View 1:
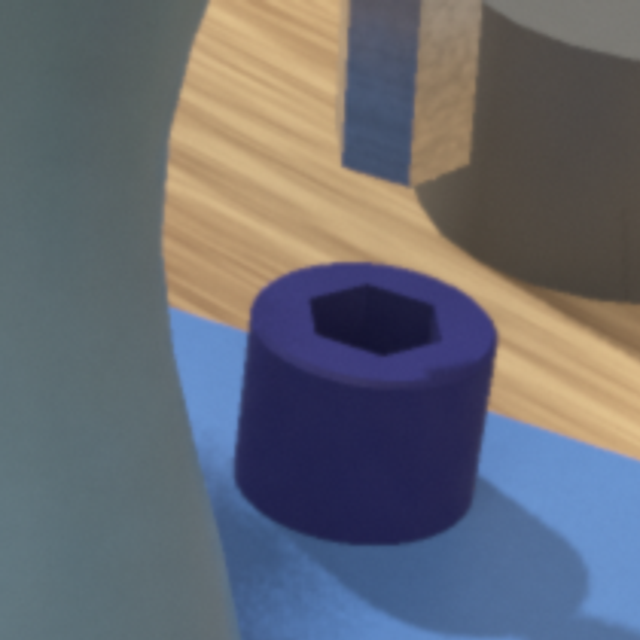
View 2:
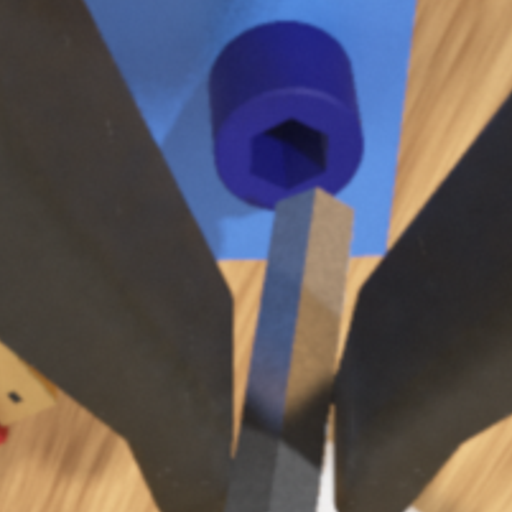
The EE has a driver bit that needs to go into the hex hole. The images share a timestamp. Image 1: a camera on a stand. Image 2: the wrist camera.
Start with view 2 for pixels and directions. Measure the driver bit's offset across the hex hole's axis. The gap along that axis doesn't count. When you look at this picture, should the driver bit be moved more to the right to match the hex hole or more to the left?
left
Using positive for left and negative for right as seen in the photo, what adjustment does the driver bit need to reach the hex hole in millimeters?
+2 mm
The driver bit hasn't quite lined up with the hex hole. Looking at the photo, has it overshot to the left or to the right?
It has overshot to the right.
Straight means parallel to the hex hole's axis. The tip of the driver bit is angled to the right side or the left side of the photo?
It is angled to the right side.
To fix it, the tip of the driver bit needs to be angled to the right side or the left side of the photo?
It needs to be angled to the left side.
